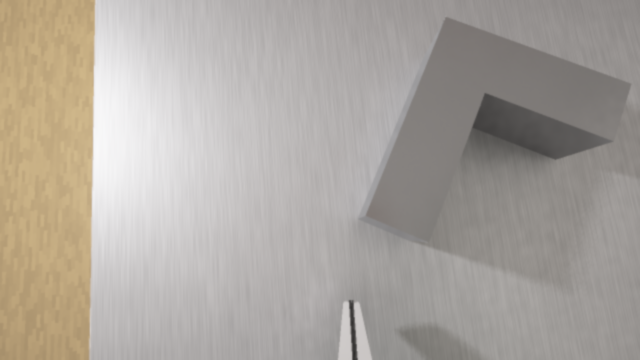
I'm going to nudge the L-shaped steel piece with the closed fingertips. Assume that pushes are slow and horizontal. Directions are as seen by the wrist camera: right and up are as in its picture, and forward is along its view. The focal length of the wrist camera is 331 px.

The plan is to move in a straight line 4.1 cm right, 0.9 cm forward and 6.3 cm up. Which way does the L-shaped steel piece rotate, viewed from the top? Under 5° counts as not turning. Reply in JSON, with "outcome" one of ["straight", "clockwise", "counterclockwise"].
{"outcome": "straight"}

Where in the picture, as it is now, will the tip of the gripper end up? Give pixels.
[439, 162]

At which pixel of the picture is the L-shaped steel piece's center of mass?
[465, 124]

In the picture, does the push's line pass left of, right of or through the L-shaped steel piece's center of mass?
Through it

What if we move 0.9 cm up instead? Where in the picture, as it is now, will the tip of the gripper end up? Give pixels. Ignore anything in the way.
[350, 285]

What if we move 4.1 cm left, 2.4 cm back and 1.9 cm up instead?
[239, 280]

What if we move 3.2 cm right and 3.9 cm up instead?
[426, 216]

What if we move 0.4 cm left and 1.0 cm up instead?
[342, 285]
